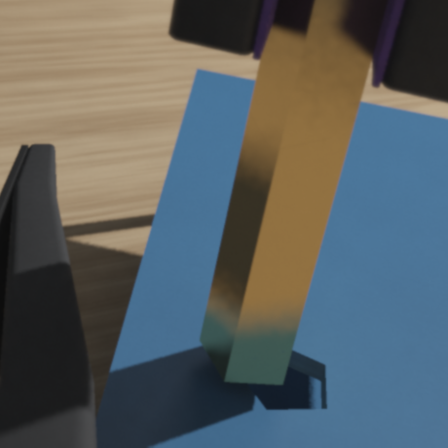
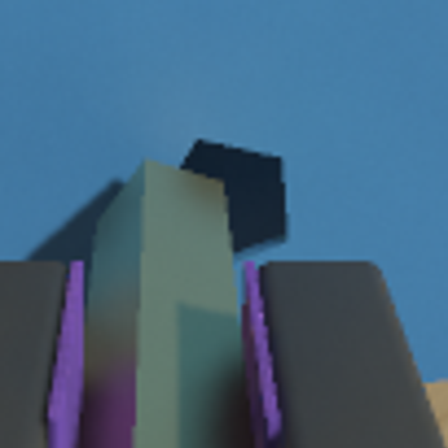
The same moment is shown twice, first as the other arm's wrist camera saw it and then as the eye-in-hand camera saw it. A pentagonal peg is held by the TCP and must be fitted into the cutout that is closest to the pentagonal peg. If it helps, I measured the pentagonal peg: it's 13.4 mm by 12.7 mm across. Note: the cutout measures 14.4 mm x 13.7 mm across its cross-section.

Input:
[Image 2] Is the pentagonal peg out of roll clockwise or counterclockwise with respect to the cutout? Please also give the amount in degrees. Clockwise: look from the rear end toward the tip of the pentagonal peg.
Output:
clockwise, 5°
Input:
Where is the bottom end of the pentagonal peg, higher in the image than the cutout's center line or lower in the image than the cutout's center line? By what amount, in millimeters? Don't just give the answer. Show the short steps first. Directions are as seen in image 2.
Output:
Tip at (166, 221), cutout at (225, 204)
Gap along the axis ≈ 3.0 mm
Pushed straight in, it lands at (166, 213)
Its miss has a component of 9.2 px down in the image
Scale that way ≈ 9.36 px/mm
Offset = 9.2 / 9.36 = 1.0 mm
Answer: lower, 1.0 mm
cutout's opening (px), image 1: (284, 376)
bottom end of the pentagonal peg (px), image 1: (246, 353)
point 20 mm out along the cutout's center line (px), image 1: (315, 265)
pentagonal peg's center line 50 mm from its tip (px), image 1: (326, 33)
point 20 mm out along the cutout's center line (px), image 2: (232, 259)
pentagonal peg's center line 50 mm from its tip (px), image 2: (167, 392)
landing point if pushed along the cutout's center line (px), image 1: (242, 369)
